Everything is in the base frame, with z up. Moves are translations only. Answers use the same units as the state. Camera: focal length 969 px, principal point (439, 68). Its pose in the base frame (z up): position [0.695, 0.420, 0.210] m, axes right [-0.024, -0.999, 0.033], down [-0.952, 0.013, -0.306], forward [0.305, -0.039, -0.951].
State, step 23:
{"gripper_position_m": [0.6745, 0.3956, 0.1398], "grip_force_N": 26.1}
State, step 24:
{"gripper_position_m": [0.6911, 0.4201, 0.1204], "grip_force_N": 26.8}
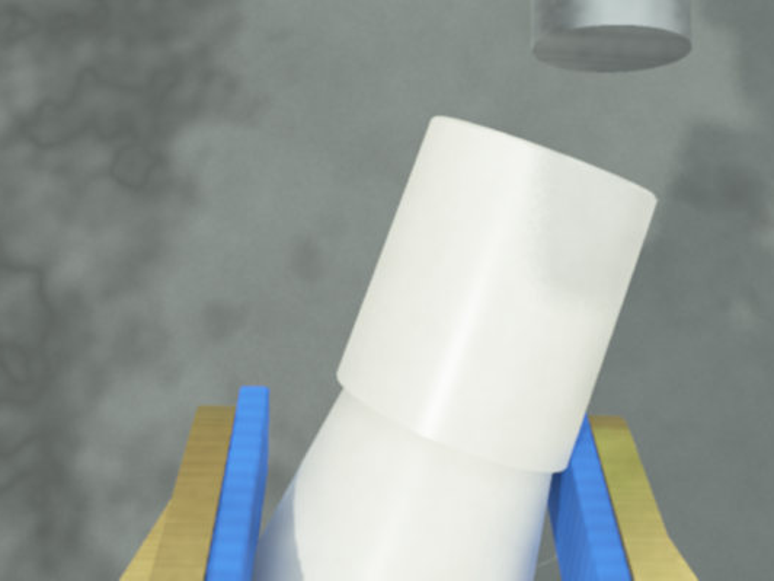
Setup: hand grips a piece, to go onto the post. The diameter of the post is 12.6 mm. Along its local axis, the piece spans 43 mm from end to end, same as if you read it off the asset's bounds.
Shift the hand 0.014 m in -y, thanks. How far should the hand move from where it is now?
[0.0000, -0.0140, 0.0000]
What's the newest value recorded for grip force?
26.8 N
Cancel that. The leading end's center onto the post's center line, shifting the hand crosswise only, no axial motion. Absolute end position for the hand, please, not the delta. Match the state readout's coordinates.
[0.6907, 0.4155, 0.1263]
